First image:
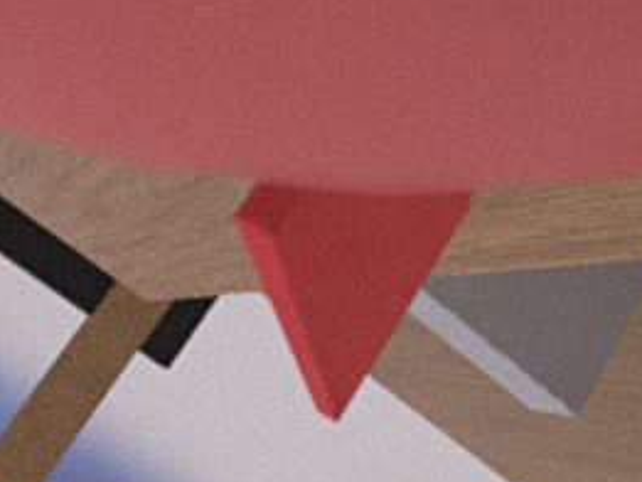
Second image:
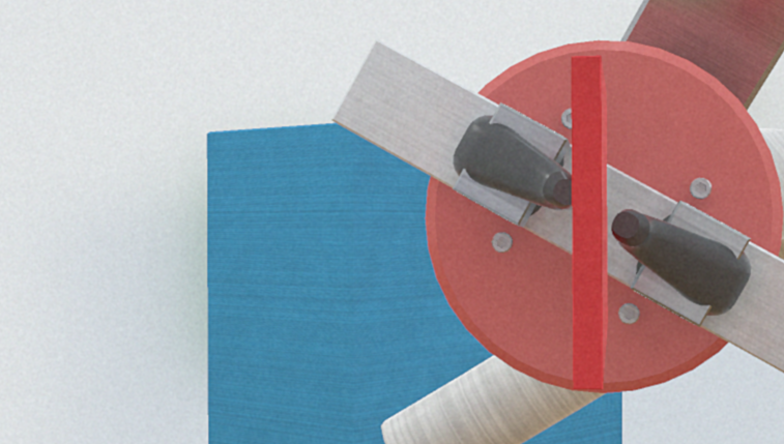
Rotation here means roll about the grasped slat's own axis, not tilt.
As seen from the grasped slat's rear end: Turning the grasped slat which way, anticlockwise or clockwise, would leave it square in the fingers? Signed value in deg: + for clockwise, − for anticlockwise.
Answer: -29
